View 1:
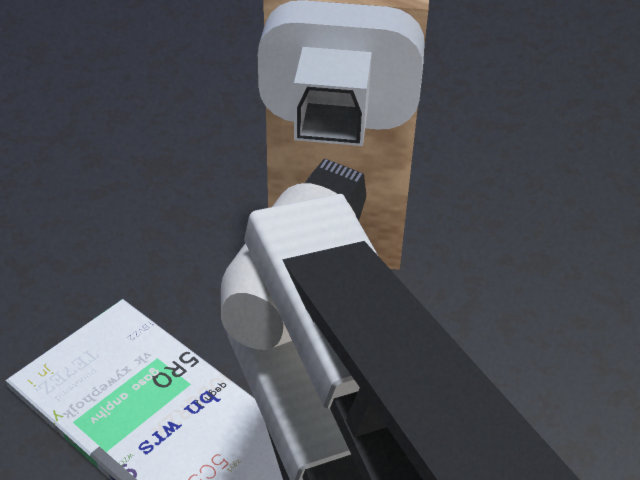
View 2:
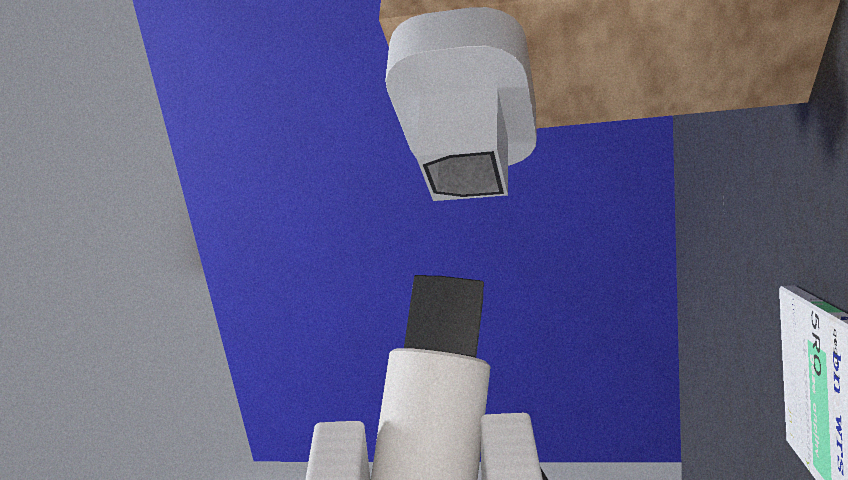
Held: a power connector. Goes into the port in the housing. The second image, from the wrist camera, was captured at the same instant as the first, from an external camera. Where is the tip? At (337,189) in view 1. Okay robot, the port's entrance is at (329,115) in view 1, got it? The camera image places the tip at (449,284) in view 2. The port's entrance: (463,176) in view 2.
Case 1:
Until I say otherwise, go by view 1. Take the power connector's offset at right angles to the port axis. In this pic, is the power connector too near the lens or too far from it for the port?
Too near
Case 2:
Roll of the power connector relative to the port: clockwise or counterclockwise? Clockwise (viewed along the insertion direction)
Clockwise
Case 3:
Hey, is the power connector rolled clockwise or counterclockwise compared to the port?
Clockwise
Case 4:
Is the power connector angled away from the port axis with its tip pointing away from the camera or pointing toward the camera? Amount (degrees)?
7 deg away
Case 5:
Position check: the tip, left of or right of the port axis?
Right
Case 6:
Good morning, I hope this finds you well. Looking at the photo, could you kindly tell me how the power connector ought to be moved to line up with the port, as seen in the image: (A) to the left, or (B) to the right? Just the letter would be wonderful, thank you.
A
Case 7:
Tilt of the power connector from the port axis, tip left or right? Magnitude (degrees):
14 deg right
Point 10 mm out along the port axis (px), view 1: (324,141)
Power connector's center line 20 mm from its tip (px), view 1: (304,239)
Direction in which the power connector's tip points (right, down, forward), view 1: [0.33, -0.53, 0.78]
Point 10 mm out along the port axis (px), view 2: (461,217)
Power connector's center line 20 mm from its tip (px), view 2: (435,394)
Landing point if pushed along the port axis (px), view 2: (455,163)
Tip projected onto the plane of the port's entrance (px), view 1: (349,114)
